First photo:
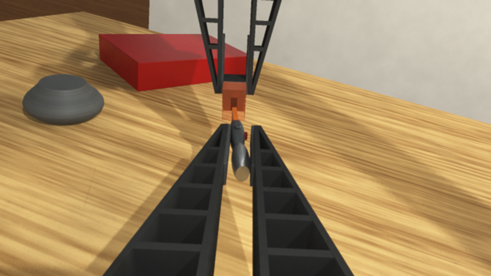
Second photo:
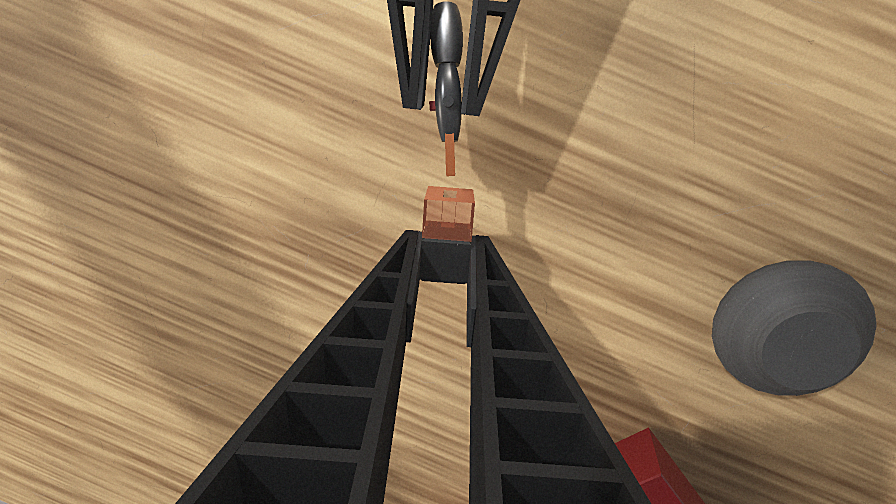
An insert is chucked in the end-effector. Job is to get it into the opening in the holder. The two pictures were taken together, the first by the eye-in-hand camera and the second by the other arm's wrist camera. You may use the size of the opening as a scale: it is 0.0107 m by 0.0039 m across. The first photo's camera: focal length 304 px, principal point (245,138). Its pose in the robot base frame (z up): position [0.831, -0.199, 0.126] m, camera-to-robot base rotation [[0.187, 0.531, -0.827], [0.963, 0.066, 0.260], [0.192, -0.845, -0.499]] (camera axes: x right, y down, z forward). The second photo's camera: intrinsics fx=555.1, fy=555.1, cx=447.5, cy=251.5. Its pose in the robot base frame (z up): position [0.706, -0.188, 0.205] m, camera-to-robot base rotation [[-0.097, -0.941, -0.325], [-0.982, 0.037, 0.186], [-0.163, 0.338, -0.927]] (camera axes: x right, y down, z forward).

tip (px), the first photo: (233,113)
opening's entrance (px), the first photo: (233,105)
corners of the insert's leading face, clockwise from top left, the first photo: (232,107), (236,107), (235,119), (231,119)
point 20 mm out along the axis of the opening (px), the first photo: (233,123)
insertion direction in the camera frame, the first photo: [-0.02, -0.57, 0.82]
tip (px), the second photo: (450,176)
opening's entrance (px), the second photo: (450,194)
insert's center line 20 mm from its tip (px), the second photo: (448,105)
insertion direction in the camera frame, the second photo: [-0.07, 0.95, 0.29]
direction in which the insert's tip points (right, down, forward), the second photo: [0.03, 0.99, 0.14]
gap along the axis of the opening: 5 mm
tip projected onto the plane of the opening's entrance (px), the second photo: (449,192)
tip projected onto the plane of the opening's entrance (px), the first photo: (234,109)

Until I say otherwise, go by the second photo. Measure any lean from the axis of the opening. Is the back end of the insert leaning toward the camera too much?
No

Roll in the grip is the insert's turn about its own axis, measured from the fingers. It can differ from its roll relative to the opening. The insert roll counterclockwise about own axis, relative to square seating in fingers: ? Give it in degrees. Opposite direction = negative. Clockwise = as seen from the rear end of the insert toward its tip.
-1

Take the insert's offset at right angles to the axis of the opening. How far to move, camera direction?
2 mm toward the camera.

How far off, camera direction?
2 mm too far from the camera.

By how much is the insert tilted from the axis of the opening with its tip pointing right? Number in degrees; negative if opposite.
+6

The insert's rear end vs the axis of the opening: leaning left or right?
left

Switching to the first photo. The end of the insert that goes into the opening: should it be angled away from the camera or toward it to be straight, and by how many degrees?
Away from the camera, 9°

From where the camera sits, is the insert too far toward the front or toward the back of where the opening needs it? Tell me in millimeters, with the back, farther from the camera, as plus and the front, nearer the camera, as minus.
+2 mm

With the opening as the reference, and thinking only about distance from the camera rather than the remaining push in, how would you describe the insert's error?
Further from the camera than the target
